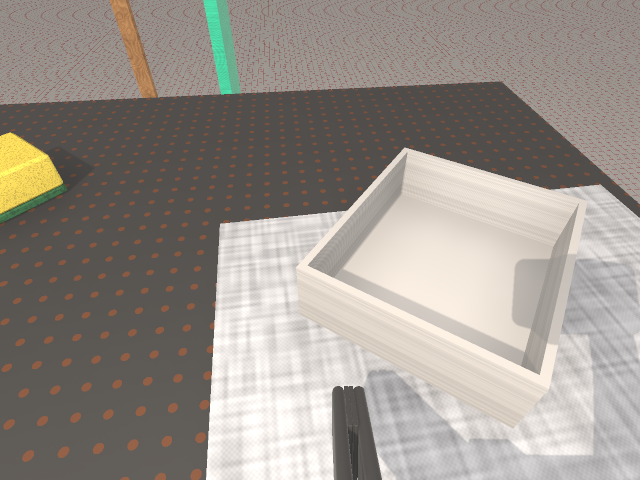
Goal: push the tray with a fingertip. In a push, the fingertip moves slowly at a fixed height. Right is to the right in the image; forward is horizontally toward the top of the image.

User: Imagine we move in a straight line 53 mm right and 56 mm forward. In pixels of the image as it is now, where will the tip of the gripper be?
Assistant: (448, 297)

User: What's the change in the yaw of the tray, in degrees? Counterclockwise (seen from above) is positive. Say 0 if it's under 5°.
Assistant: 8

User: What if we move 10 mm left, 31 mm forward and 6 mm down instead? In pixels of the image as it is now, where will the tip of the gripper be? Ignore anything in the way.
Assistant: (322, 348)
